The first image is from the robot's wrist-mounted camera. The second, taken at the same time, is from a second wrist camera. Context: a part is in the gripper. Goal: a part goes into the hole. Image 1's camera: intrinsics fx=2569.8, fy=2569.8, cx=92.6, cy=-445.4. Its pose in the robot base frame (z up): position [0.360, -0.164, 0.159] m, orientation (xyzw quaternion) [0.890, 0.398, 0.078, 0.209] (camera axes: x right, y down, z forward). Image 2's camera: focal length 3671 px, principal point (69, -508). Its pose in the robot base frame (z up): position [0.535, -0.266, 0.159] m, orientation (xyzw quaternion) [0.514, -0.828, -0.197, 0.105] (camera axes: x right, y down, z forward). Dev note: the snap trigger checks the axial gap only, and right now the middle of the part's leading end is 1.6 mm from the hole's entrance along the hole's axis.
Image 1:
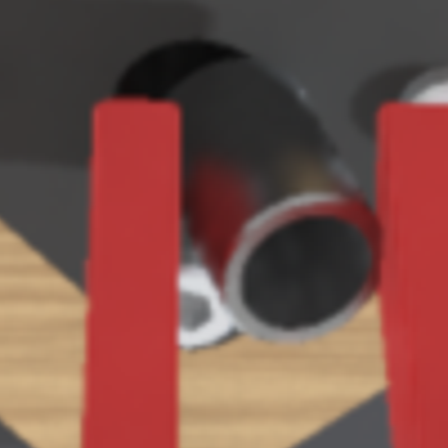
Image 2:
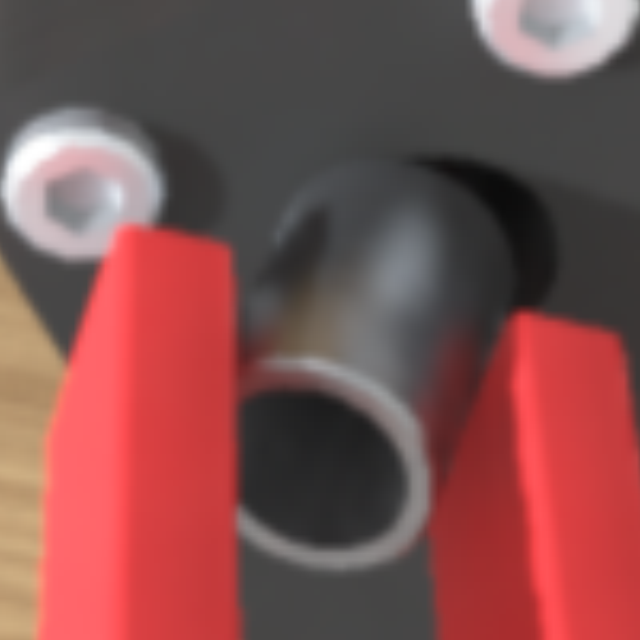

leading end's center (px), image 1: (229, 129)
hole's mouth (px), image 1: (196, 108)
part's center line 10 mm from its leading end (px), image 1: (280, 224)
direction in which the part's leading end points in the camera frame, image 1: [-0.25, -0.37, 0.89]
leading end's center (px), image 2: (396, 260)
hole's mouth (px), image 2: (438, 255)
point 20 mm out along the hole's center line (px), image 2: (469, 569)
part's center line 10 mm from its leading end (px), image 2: (340, 398)
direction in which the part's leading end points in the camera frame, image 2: [0.31, -0.39, 0.86]
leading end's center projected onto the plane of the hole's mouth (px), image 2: (395, 237)
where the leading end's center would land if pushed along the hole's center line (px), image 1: (229, 113)
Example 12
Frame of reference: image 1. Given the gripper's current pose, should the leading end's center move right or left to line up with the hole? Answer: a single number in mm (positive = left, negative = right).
2.1
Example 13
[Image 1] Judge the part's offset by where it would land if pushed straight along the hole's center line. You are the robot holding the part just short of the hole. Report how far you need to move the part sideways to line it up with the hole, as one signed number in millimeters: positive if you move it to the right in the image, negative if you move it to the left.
-2.1 mm
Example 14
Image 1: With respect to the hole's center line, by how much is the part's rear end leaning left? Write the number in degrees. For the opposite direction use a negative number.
-16
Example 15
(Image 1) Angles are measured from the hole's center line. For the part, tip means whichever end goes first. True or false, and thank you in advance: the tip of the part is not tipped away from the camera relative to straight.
False
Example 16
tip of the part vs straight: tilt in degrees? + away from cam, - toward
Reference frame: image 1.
+3°
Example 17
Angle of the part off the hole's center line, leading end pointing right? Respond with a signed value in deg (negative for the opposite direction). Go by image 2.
16
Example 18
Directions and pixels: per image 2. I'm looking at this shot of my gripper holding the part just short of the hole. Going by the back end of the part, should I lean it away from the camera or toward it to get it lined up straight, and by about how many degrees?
Away from the camera, 3°
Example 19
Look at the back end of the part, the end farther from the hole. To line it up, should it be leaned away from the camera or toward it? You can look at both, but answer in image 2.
Away
